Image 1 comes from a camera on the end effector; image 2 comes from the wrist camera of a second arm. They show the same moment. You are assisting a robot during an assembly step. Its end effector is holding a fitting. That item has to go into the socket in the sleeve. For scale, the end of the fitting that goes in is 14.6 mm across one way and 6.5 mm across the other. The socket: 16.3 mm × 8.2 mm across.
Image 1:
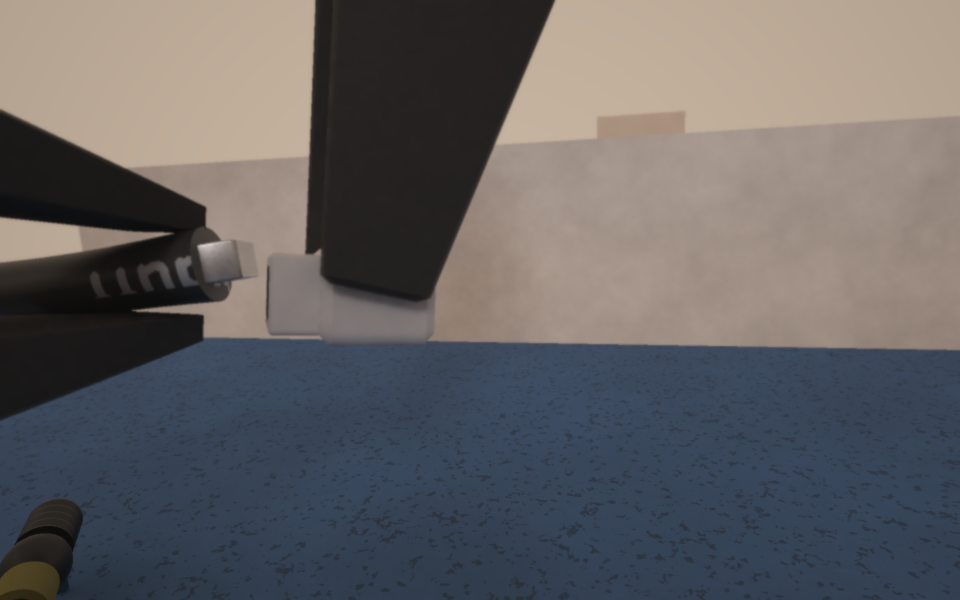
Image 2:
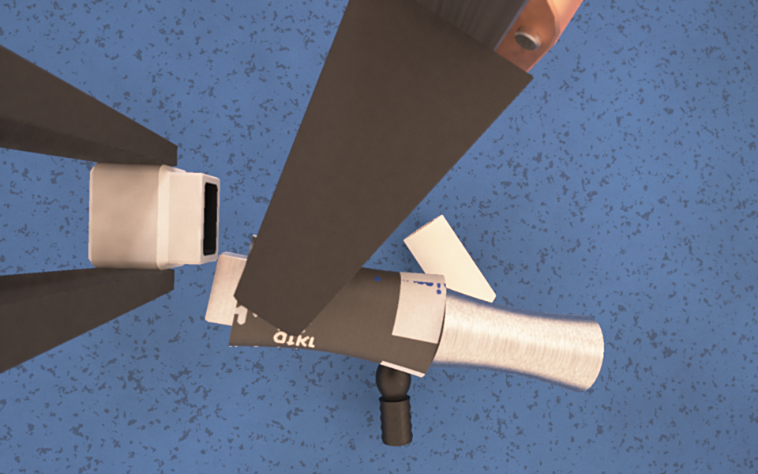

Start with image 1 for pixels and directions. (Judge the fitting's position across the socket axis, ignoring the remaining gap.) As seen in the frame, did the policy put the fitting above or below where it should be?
Above
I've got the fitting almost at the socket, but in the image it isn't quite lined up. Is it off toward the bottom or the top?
top
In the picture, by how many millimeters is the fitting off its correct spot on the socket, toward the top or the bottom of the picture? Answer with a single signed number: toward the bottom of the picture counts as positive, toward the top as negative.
-5 mm
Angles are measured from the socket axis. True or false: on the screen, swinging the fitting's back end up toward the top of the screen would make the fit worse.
False
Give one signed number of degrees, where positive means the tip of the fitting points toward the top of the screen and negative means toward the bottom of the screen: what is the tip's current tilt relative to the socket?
11.8
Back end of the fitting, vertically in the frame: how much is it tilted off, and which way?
11.8°, down
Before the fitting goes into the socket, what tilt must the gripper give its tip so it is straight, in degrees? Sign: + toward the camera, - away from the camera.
-10.9°
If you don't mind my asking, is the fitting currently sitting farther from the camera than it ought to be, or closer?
farther
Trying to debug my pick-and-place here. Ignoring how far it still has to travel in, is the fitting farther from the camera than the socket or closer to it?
Farther
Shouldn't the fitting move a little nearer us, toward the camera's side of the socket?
Yes
